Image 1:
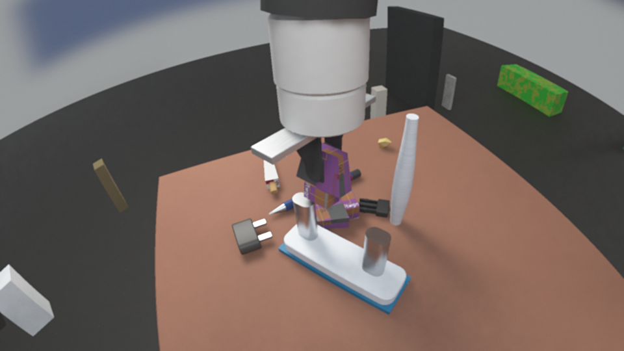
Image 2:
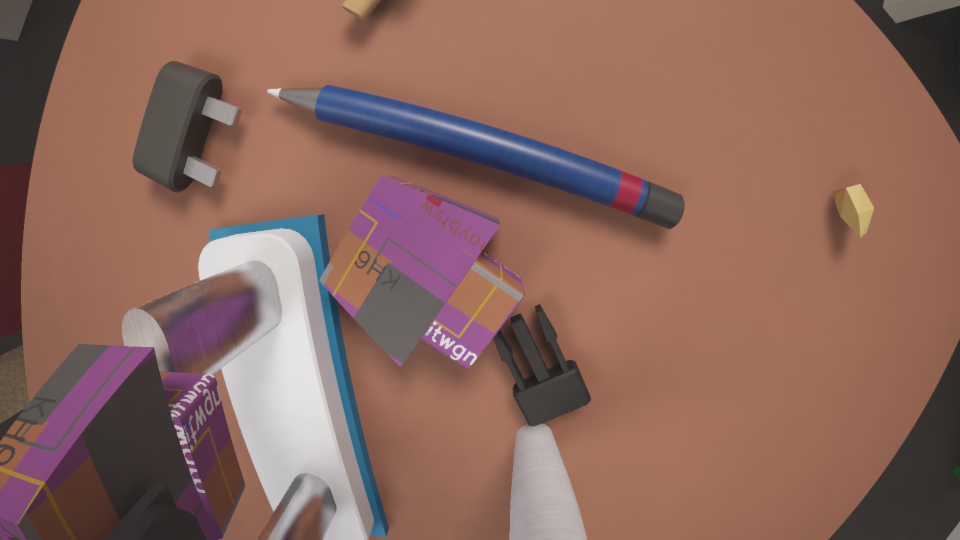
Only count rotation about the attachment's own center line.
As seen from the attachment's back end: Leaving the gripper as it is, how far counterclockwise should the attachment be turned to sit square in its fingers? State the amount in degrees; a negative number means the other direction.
-0.1

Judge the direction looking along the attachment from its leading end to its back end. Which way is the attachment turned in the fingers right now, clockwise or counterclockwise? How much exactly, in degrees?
Clockwise, 0.1°

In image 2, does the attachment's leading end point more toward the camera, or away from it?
Away

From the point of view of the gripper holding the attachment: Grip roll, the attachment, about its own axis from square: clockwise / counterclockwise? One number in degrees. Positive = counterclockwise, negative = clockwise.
+0.1
